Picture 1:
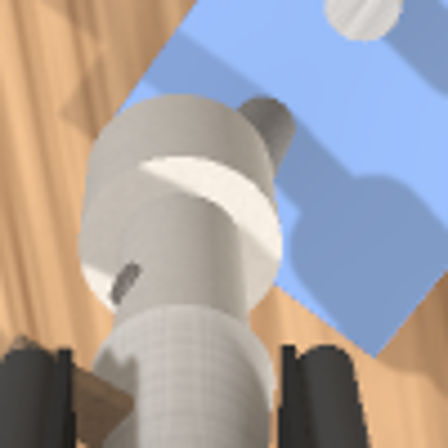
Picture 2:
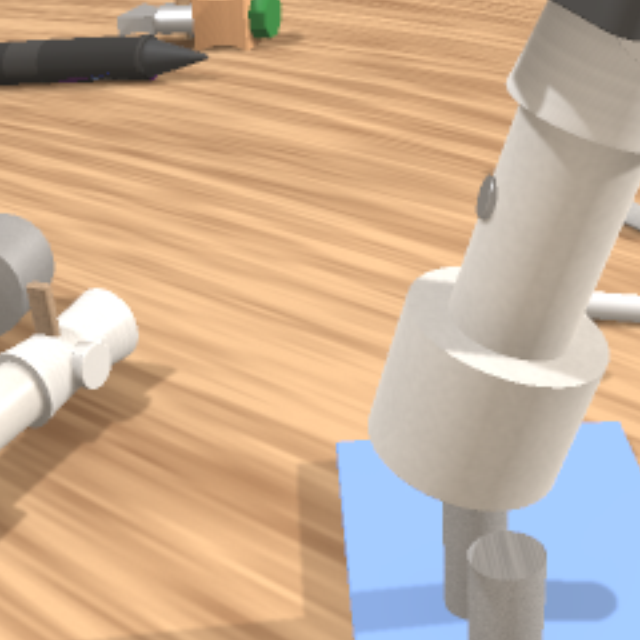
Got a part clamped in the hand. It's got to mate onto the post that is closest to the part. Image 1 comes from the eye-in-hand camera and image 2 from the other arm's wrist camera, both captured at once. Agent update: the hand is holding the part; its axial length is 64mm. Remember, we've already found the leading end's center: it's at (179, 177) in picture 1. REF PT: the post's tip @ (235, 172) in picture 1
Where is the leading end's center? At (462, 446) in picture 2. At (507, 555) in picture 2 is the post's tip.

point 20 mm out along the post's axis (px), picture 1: (209, 214)
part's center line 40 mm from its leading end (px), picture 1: (182, 401)
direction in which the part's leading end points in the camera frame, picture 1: [0.01, -0.39, 0.92]
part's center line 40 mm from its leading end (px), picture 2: (604, 84)
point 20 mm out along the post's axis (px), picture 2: (511, 396)
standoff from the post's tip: 1.47 cm
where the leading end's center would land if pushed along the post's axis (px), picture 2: (463, 560)
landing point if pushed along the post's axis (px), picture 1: (200, 149)

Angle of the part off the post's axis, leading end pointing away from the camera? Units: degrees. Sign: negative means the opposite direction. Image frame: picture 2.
3

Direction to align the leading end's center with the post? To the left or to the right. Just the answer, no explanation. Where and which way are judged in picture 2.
right

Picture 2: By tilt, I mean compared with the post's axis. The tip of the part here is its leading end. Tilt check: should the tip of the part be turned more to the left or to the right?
right

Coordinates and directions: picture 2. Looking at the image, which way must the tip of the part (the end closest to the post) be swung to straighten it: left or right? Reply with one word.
right

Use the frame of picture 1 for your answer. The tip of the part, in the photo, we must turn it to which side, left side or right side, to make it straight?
right
